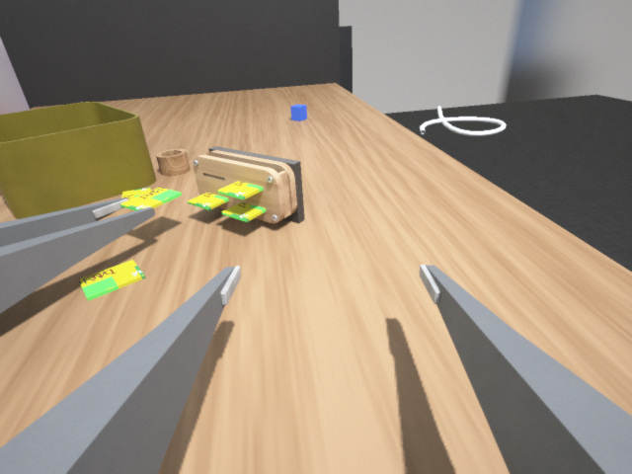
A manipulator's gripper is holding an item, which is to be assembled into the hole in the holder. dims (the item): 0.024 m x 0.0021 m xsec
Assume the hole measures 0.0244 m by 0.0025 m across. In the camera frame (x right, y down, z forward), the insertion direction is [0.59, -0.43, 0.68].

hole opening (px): (213, 176)
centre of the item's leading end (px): (170, 191)
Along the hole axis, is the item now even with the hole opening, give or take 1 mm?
no
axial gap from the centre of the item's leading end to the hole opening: 30.2 mm
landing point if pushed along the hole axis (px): (203, 177)
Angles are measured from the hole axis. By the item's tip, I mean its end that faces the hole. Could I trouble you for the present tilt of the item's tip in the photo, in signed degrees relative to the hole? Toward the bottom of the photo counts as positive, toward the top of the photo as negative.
-2°
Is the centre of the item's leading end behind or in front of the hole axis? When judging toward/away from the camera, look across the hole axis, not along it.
behind
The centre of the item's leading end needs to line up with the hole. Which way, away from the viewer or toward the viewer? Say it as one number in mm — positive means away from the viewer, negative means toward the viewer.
-12.8
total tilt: 4°
